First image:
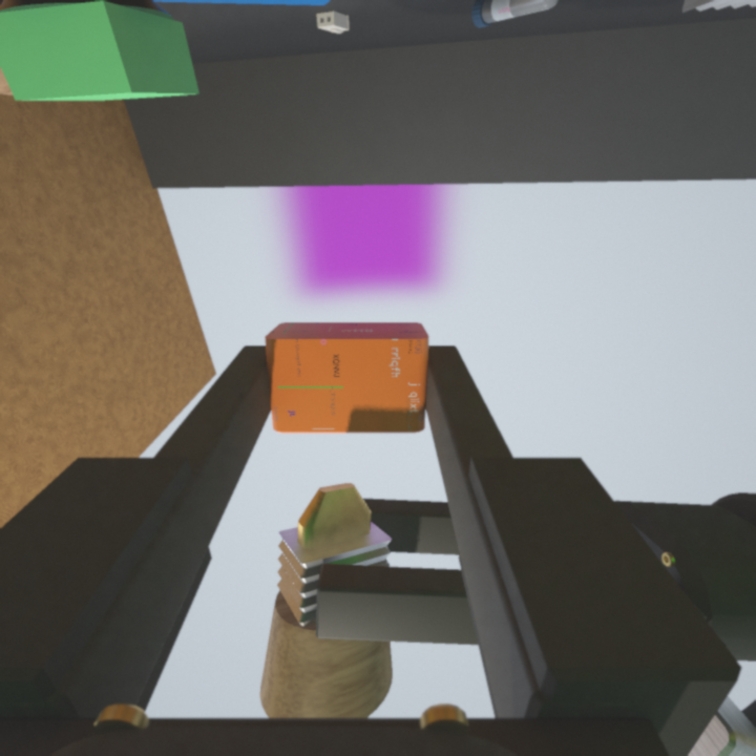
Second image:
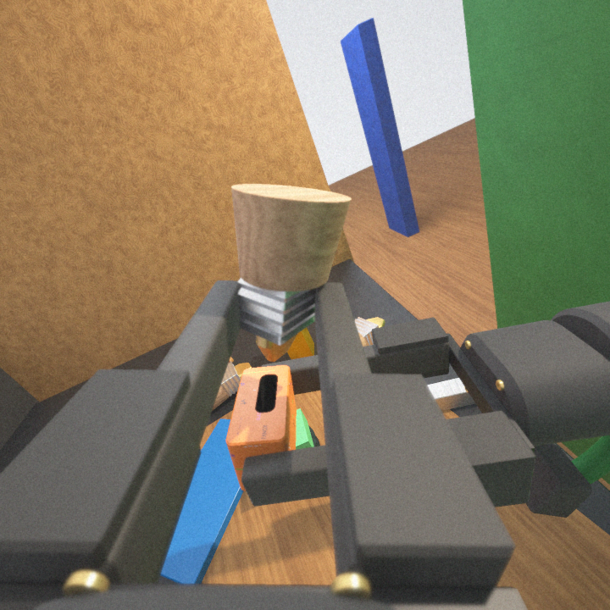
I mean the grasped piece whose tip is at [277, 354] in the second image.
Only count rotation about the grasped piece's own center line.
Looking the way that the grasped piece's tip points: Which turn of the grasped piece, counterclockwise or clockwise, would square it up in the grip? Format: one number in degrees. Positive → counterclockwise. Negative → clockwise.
31

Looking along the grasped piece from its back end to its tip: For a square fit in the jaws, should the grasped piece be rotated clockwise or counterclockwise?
counterclockwise

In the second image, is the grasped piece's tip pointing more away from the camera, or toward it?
away

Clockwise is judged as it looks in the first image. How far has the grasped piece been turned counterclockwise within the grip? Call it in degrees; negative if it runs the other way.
31
